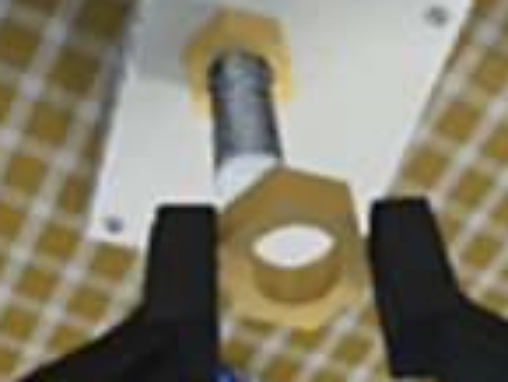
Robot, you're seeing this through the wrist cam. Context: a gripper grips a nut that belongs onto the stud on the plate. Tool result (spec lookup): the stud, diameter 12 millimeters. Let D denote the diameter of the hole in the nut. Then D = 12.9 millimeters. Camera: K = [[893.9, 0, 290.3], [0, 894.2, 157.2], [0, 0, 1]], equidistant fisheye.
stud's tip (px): (251, 183)
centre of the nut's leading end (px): (291, 228)
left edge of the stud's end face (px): (215, 188)
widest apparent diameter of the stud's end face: 72 px
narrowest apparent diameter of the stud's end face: 57 px
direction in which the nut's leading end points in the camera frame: [-0.05, -0.44, 0.89]
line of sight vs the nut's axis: 31°
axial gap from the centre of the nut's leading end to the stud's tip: 14.6 mm
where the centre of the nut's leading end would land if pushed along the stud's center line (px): (282, 168)
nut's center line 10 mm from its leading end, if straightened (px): (299, 276)
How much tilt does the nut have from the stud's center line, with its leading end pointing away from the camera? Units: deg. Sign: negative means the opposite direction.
10
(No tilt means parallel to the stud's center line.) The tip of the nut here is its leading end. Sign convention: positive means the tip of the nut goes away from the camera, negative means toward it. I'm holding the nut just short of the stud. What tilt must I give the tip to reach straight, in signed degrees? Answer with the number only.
-10
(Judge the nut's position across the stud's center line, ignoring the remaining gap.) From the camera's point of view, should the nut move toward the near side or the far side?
Toward the far side.
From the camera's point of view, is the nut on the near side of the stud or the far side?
The near side.
